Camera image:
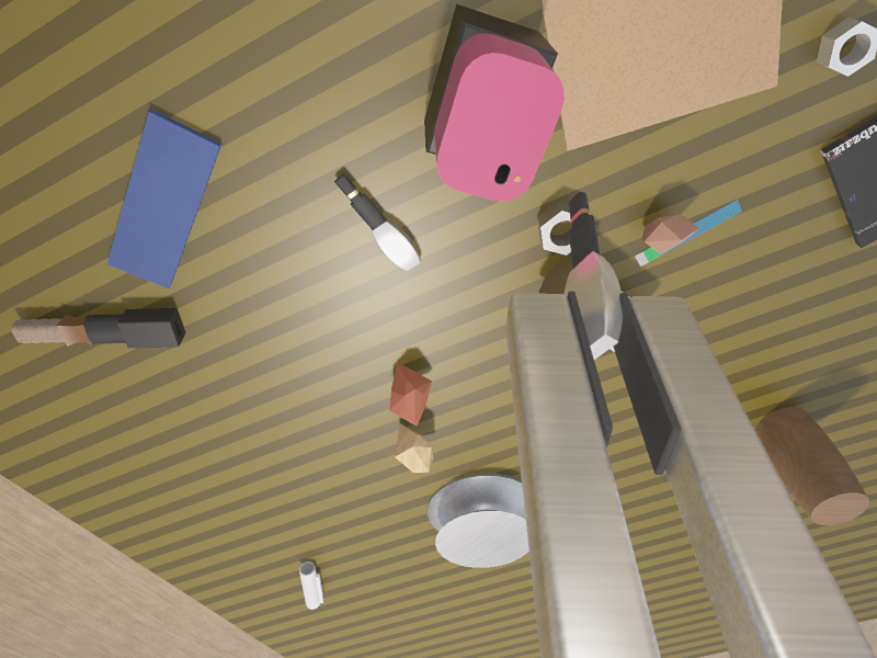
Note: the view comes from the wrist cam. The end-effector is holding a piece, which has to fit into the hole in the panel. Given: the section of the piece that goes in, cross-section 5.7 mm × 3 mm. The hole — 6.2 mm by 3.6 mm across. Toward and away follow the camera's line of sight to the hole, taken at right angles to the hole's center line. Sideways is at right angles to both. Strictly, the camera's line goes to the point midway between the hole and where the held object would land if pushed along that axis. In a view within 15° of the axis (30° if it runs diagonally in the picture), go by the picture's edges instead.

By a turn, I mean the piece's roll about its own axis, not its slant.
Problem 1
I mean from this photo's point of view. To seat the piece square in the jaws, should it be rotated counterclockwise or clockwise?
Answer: Counterclockwise
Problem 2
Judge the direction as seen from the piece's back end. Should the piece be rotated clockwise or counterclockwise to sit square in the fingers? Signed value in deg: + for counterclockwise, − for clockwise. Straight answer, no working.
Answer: 31
